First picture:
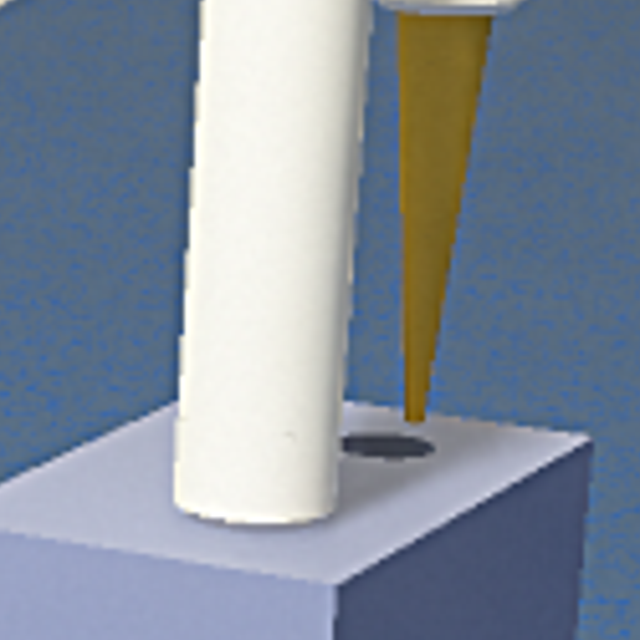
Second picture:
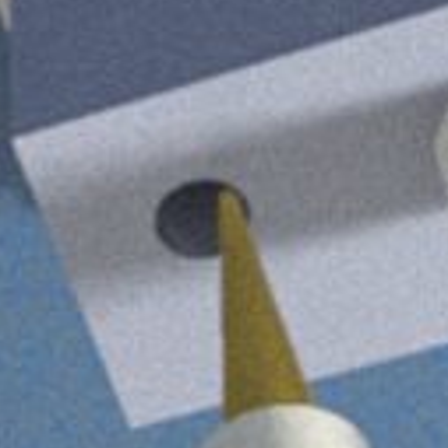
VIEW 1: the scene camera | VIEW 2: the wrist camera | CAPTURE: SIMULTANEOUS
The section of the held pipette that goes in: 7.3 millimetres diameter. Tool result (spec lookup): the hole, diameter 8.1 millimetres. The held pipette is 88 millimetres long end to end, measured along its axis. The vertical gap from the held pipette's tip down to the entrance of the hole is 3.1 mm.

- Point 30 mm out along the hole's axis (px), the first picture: (412, 71)
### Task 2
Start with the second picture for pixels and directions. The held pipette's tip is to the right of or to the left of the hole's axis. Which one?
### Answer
Right
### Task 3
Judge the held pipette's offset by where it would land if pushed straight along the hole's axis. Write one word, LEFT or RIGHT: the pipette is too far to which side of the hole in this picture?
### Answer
RIGHT
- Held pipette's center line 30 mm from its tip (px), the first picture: (443, 41)
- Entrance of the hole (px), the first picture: (384, 445)
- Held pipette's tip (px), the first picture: (413, 421)
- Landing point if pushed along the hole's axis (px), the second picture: (223, 178)
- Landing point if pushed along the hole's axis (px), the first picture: (411, 459)
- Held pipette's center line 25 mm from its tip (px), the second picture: (264, 392)
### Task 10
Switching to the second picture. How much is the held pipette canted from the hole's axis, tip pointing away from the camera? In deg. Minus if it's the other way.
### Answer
0
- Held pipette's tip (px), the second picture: (227, 198)
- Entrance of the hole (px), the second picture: (202, 220)
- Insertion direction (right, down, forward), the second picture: [-0.01, -0.59, 0.80]
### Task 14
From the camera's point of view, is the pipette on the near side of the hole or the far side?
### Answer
The near side.
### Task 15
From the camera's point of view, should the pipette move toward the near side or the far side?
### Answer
Toward the far side.
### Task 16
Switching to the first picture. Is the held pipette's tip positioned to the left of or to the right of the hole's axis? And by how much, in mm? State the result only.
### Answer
Right, 2.2 mm
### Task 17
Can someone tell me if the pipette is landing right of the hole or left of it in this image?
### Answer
It's landing right of it.
